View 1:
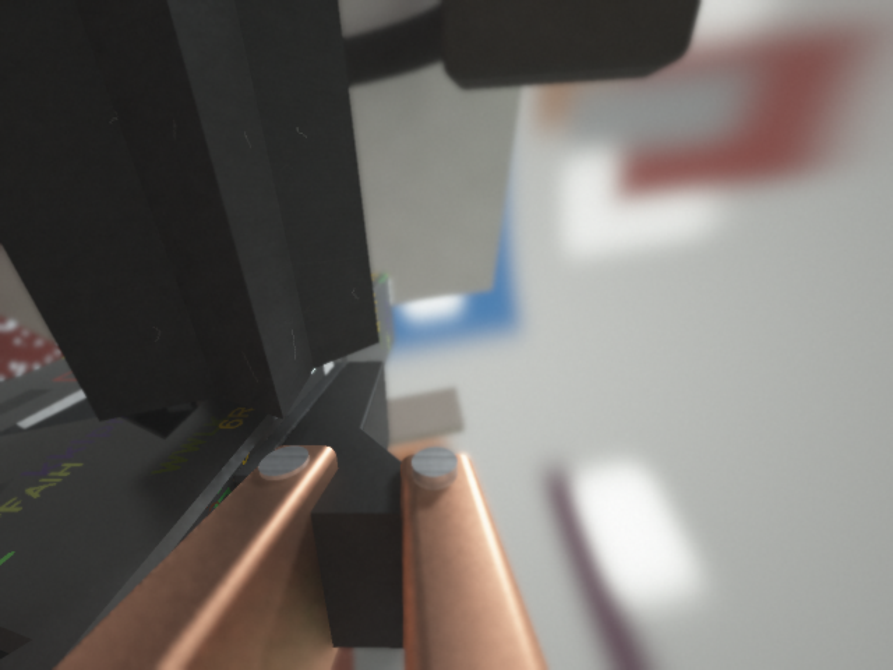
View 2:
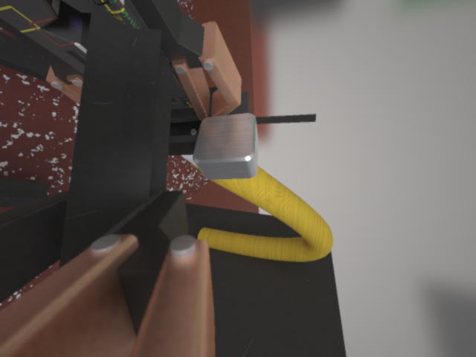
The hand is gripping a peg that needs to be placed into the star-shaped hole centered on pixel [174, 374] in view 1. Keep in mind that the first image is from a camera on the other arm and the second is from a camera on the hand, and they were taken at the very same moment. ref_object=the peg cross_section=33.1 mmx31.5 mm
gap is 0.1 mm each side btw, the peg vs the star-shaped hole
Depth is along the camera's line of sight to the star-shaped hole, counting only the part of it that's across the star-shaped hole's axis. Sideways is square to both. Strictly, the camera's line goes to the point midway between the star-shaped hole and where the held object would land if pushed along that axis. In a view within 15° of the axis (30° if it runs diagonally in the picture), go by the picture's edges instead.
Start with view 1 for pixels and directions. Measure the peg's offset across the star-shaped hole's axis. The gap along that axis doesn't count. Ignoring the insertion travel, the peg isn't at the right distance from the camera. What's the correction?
Move it farther from the camera.
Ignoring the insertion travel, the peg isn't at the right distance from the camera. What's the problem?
It's too close to the camera.
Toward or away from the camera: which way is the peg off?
Toward the camera
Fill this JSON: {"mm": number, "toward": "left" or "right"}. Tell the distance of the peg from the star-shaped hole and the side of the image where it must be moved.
{"mm": 11.1, "toward": "left"}
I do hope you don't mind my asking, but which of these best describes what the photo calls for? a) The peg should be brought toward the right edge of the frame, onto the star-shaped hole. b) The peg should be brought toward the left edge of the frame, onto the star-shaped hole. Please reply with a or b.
b
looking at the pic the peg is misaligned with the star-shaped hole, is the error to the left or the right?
to the right
